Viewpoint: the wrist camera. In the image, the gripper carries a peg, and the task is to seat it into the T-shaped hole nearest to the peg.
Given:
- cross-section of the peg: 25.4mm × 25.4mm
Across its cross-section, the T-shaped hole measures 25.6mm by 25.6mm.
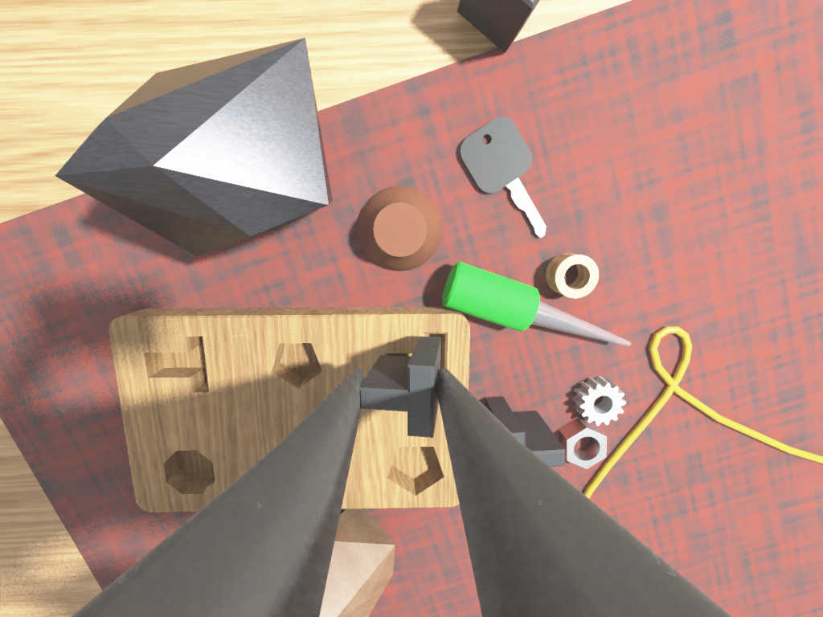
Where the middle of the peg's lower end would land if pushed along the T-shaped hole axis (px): (410, 359)
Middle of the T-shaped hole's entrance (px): (415, 362)

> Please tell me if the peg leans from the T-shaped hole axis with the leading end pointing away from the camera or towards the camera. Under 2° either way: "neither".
neither

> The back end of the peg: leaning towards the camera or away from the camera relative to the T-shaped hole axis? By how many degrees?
Towards, 1°
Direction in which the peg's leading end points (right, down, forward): [0.14, -0.20, 0.97]
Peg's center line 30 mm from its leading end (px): (398, 393)

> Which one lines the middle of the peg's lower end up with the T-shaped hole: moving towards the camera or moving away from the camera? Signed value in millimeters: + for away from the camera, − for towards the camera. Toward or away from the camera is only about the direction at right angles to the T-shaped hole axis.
2
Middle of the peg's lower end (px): (410, 364)
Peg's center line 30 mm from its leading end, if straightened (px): (412, 393)

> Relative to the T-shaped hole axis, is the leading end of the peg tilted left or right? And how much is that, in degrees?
Right, 9°

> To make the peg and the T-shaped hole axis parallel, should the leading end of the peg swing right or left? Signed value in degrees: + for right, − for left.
-9
